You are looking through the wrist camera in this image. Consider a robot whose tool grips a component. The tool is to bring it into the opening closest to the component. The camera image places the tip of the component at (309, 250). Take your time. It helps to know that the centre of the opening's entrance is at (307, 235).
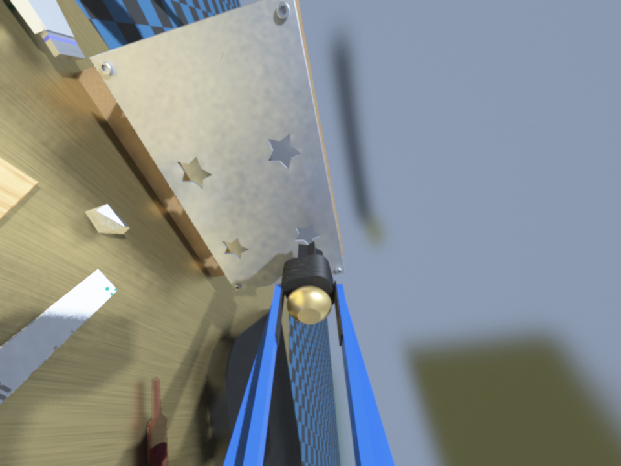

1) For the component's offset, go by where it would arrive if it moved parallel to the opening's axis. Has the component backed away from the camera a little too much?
Yes
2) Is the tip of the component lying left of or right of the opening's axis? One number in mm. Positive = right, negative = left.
2
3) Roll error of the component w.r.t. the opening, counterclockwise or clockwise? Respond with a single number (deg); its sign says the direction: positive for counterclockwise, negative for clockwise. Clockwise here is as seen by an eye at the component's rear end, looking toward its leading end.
1
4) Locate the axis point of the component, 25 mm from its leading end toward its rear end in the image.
(309, 276)
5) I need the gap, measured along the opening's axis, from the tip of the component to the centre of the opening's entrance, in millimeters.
12
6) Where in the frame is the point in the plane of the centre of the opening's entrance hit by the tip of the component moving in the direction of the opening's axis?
(309, 240)
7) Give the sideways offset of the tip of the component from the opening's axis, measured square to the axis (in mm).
5
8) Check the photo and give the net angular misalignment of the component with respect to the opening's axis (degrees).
0
